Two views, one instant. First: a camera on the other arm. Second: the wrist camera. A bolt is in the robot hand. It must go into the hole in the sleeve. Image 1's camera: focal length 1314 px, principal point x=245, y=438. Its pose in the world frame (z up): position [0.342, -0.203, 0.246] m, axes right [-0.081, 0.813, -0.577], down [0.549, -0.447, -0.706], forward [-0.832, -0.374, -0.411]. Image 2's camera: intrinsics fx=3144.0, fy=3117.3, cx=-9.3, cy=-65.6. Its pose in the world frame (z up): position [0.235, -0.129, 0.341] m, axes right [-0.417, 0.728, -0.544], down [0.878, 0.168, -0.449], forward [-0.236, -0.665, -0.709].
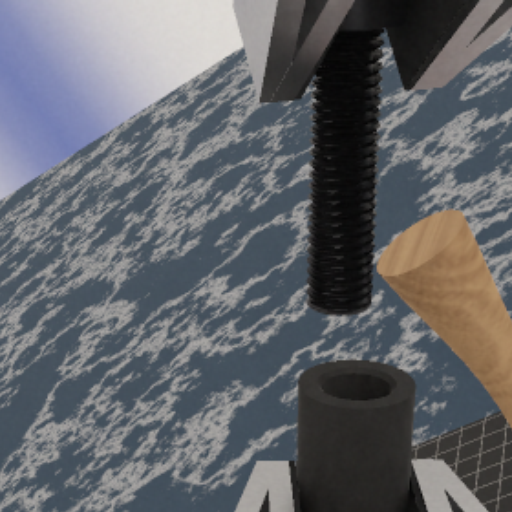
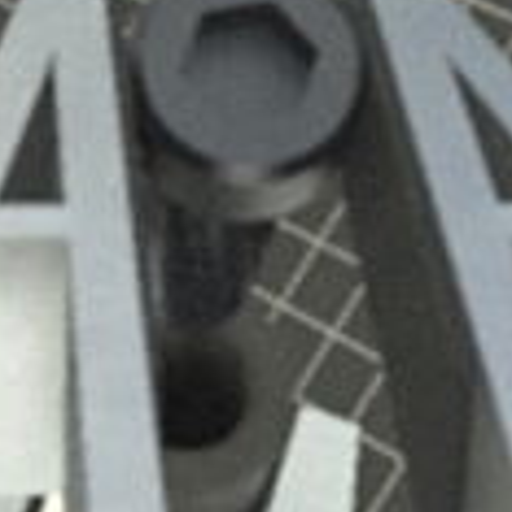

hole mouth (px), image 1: x=356, y=383
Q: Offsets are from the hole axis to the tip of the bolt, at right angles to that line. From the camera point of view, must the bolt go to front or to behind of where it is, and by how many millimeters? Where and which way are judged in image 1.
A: To front, 4.6 mm
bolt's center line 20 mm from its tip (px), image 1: x=344, y=136
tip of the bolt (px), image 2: x=190, y=273
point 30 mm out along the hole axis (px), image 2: x=228, y=258
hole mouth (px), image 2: x=187, y=385
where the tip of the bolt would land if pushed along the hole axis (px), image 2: x=181, y=306
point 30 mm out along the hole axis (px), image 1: x=367, y=130
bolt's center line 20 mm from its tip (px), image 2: x=217, y=178
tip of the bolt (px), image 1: x=338, y=304
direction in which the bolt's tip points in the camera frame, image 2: [-0.02, 0.37, 0.93]
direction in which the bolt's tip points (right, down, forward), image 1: [0.00, 0.89, 0.46]
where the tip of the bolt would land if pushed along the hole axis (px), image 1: x=336, y=366
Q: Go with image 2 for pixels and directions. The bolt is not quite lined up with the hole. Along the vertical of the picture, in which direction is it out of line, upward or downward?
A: Upward
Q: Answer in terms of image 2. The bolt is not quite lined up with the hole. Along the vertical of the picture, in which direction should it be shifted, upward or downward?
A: Downward
